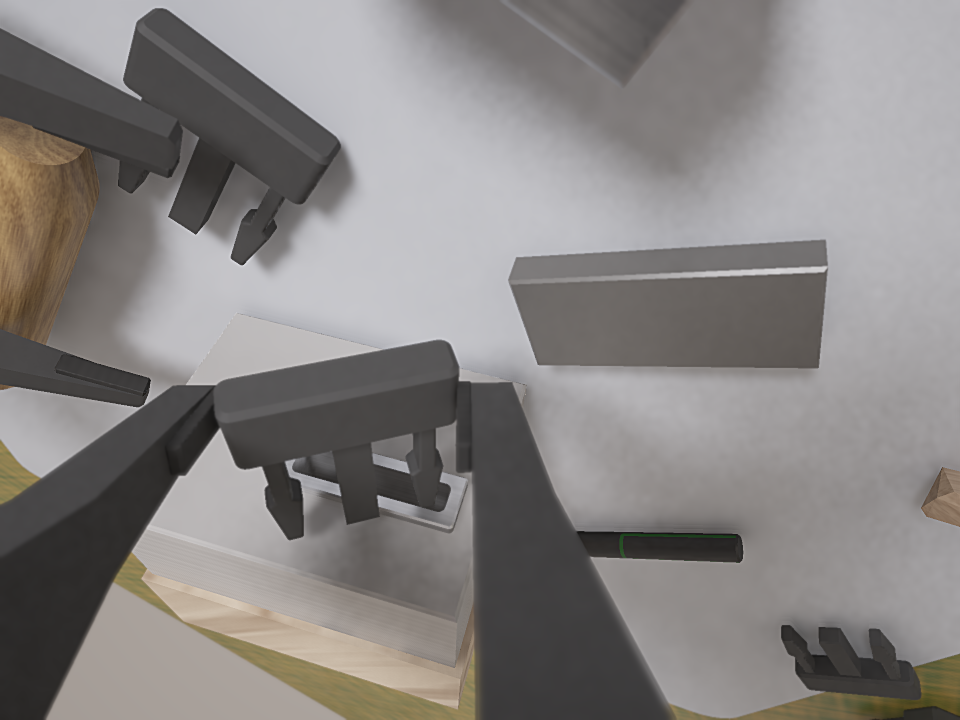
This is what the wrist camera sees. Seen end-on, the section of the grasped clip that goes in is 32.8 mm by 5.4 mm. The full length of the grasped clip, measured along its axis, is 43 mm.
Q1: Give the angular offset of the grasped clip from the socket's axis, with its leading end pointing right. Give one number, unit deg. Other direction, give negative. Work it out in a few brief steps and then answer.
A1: Leading end at [361, 510]
30 mm back along its center line: [347, 422]
If it were straight, that would be at [343, 429]
The difference has a component of 5.3 px right
At about 6.19 px/mm, that's 5.3 / 6.19 = 0.9 mm
Its back end leans asin(0.9 / 30) = 2° that way, so its leading end points left
So: -2

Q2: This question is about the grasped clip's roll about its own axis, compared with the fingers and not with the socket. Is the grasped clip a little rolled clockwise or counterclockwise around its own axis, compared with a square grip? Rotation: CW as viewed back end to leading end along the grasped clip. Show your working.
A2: Across its leading end, its midline runs from [285, 528] to [432, 492]
Square in the fingers, that would run from [286, 509] to [434, 511]
So it's rolled about 16° counterclockwise
So: counterclockwise

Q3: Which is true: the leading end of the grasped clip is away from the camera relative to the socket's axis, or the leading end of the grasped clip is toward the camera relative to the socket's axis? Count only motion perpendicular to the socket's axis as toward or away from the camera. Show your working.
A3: Leading end at [361, 510], socket at [371, 477]
Gap along the axis ≈ 2.7 mm
Pushed straight in, it lands at [362, 516]
Its miss has a component of 35.2 px toward the camera
Scale that way ≈ 4.34 px/mm
Offset = 35.2 / 4.34 = 8.1 mm
So: toward

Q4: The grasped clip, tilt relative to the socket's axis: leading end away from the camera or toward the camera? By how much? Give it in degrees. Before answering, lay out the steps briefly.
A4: If it were straight, the grasped clip would be seen about 26° from end-on
It's seen about 29° from end-on
Its back end leans 29 - 26 = 3° away from the camera, so its leading end points toward the camera
So: toward, 3°

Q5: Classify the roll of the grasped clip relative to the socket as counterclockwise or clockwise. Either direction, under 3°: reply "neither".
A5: counterclockwise

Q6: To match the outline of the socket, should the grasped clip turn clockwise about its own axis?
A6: yes
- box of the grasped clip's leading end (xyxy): [284, 481, 435, 541]
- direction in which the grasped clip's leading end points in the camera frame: [-0.06, 0.66, 0.75]
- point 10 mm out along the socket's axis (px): [366, 453]
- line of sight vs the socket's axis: 29°
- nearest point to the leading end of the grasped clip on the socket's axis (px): [369, 471]
